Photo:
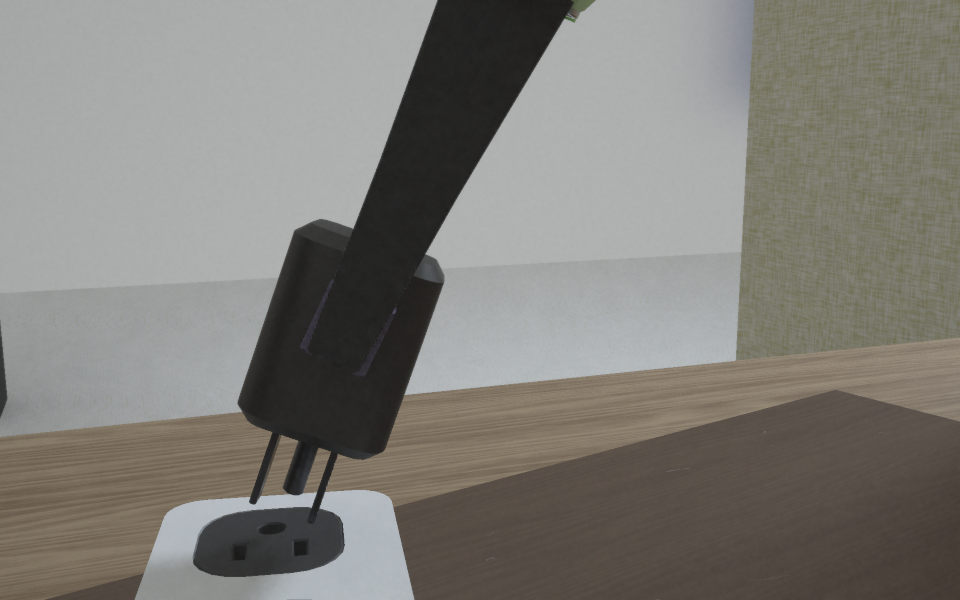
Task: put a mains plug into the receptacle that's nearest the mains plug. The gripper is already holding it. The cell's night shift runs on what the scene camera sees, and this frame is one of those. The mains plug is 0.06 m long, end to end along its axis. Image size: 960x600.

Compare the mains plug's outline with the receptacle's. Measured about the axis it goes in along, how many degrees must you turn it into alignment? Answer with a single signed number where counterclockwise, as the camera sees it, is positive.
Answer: +9 degrees

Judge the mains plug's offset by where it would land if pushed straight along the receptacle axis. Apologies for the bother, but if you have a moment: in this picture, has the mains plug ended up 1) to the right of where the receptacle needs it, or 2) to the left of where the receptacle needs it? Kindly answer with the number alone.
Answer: 1

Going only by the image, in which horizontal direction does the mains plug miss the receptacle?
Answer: Rightward

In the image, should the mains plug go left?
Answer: Yes

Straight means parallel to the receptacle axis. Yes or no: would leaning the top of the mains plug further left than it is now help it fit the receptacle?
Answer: yes

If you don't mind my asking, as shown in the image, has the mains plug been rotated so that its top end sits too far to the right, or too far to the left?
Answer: Its top end sits 20° too far to the right.
